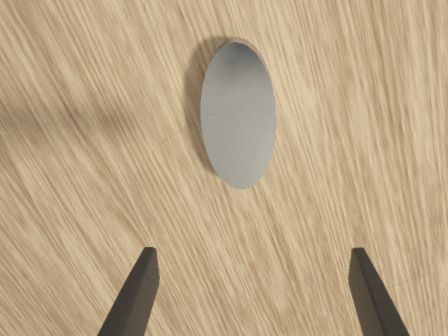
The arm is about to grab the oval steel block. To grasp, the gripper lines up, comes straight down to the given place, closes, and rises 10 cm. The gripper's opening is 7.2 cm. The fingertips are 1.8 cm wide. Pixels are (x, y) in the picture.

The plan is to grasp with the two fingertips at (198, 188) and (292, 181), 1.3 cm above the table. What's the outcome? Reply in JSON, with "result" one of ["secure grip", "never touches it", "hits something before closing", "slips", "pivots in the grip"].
{"result": "slips"}
